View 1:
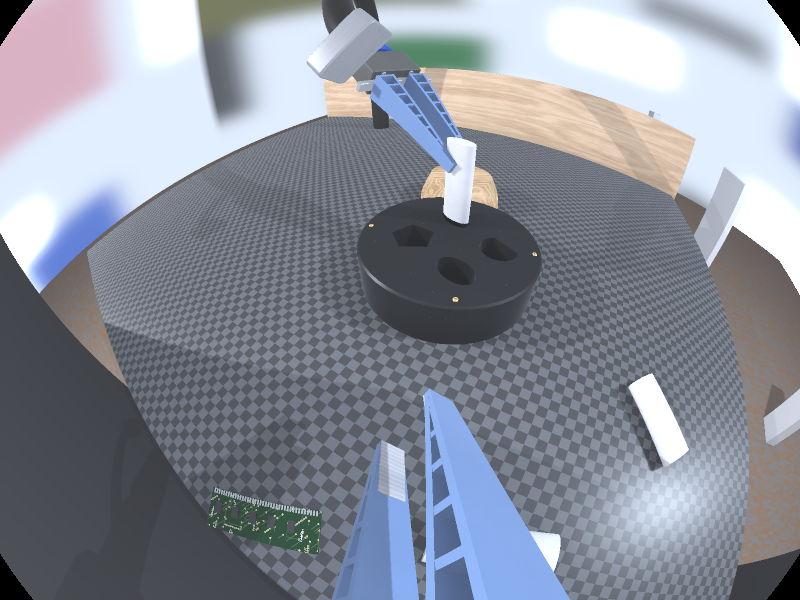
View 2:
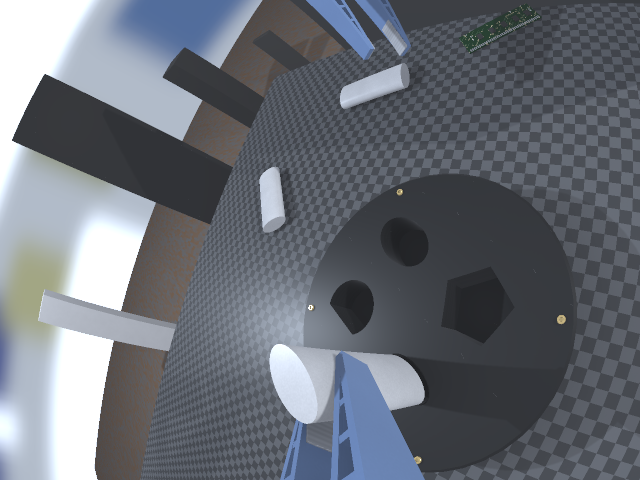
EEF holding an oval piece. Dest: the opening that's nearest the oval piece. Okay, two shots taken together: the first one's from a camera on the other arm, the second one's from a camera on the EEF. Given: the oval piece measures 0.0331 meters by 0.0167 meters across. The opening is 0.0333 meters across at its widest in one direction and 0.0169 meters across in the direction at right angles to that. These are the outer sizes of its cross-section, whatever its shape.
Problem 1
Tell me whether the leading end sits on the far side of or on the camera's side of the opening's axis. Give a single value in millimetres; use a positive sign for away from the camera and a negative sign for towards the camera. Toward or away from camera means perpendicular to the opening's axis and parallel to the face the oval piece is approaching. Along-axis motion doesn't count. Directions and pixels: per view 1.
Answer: 0.0

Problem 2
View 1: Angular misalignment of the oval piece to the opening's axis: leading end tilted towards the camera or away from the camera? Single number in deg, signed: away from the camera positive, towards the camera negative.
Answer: 0

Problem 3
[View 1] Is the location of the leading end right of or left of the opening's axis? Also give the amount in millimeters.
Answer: 0.1 mm right

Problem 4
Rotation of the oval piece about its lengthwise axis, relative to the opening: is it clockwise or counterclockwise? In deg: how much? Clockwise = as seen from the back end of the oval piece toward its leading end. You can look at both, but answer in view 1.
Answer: 0°

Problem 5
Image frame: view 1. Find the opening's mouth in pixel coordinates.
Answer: (455, 219)

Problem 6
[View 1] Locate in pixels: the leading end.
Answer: (455, 216)

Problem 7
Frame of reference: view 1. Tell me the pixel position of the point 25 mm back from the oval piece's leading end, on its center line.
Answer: (457, 194)

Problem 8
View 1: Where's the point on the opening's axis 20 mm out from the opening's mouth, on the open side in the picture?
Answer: (456, 202)

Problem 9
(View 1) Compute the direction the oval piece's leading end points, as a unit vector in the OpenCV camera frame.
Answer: [0.03, 0.69, 0.72]

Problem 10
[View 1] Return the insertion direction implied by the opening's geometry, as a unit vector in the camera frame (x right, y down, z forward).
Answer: [0.03, 0.69, 0.72]

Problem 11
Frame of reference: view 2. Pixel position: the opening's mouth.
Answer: (406, 378)

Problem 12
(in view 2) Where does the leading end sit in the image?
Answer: (402, 379)

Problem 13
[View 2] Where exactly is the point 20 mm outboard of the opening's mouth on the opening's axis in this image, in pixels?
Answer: (387, 380)

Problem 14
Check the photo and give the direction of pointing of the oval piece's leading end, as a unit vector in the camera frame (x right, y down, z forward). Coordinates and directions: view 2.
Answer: [0.68, 0.31, 0.67]

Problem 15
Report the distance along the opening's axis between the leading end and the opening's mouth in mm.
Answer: 4.2 mm

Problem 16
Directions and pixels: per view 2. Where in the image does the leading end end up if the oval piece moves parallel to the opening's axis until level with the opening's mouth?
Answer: (406, 379)

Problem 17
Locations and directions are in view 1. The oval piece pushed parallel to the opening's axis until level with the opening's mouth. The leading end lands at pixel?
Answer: (455, 219)
